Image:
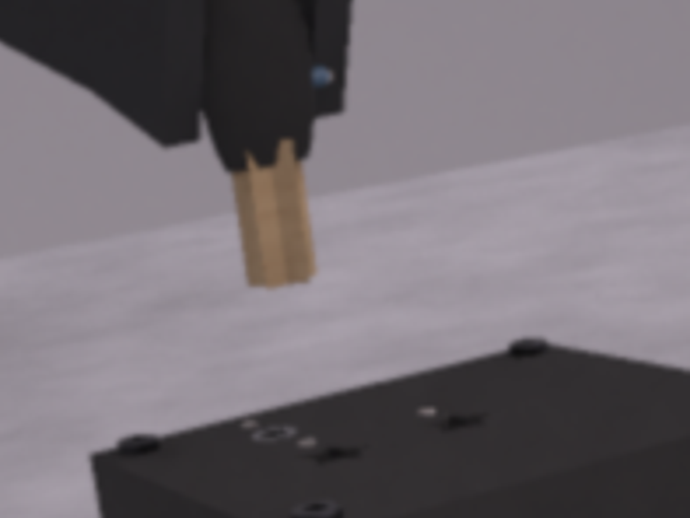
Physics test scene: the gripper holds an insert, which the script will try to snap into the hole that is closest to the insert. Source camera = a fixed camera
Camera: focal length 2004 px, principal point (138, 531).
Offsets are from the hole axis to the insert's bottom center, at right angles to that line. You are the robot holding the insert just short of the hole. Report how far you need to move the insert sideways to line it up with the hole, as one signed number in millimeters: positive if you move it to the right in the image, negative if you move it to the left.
+3.4 mm

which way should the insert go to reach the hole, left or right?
right

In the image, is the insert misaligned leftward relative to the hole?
Yes
